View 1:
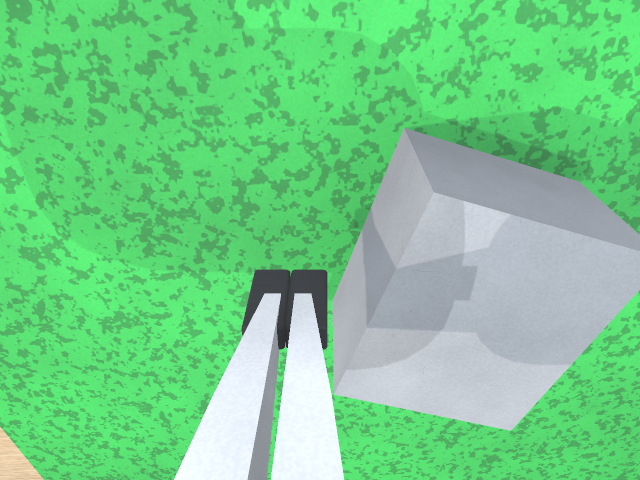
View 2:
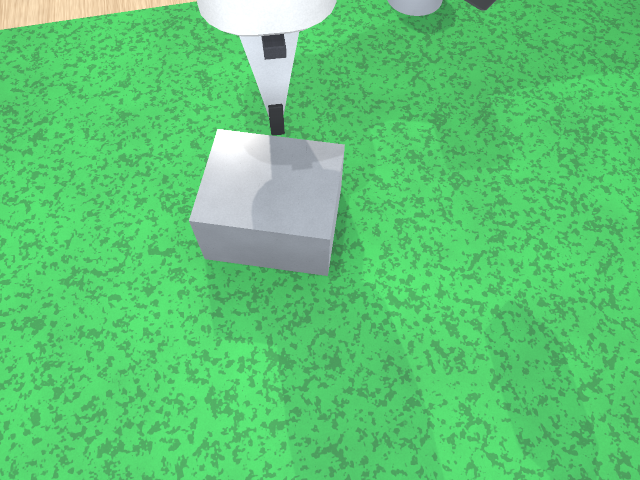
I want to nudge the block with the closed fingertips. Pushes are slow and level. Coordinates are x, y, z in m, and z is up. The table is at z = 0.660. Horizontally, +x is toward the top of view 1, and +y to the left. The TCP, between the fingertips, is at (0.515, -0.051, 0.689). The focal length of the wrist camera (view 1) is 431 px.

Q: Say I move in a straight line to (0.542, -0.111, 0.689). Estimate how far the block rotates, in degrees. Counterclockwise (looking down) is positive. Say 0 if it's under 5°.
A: -36

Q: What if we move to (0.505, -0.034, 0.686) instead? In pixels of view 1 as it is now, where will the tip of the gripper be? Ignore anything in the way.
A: (237, 296)

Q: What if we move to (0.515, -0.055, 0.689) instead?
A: (305, 279)

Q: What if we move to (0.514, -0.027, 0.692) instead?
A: (208, 285)

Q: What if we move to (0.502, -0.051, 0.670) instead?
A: (296, 273)

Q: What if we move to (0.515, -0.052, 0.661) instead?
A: (301, 229)

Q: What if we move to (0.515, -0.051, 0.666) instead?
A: (296, 235)

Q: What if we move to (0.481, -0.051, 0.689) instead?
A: (295, 358)
